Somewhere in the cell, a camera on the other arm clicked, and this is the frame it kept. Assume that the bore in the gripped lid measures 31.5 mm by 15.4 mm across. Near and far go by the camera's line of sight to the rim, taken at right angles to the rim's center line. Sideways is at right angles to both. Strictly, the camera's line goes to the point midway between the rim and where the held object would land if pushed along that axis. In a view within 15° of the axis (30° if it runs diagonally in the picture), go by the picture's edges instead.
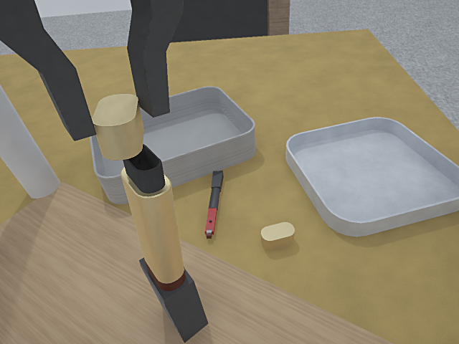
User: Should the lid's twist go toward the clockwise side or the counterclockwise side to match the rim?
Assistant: counterclockwise
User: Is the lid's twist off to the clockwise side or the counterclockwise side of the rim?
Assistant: clockwise
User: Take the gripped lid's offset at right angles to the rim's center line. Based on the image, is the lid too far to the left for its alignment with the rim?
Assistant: Yes
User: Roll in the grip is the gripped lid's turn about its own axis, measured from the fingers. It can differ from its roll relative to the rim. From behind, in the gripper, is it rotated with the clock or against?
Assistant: with
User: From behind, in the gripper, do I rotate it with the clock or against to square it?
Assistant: against
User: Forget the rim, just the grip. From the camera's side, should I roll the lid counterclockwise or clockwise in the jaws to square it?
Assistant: counterclockwise
